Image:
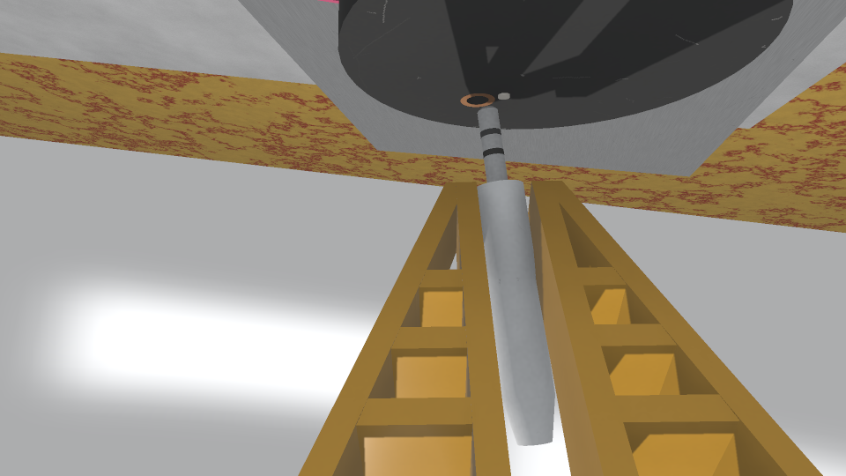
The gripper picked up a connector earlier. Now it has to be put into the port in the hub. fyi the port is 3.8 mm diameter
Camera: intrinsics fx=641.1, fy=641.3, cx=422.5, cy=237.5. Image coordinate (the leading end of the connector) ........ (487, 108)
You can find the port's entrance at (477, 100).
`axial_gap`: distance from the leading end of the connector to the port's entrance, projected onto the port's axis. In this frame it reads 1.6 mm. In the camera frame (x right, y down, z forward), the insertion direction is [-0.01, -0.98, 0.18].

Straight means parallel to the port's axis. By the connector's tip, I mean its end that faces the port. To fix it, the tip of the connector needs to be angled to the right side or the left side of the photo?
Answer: It needs to be angled to the right side.
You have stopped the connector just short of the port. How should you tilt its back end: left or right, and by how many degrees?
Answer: Left, 5.9°
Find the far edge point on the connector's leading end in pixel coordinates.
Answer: (487, 111)
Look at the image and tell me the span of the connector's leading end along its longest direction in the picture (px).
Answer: 14
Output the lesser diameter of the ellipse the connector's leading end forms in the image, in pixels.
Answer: 5
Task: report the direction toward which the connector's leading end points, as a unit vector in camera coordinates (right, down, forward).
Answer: [-0.11, -0.98, 0.19]
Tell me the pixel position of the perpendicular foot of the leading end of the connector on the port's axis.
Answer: (477, 108)
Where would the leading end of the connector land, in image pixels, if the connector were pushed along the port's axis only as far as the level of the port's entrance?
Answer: (486, 100)
